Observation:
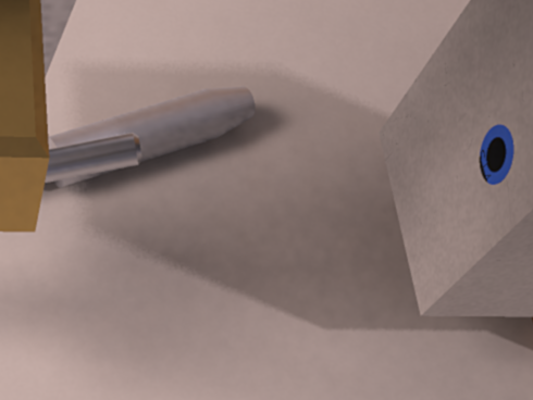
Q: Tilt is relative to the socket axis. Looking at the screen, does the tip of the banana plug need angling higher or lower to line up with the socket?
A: Lower

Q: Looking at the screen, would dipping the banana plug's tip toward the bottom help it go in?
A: Yes

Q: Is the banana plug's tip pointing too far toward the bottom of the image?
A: No

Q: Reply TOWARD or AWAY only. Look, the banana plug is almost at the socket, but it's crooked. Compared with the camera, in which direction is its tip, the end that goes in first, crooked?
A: TOWARD
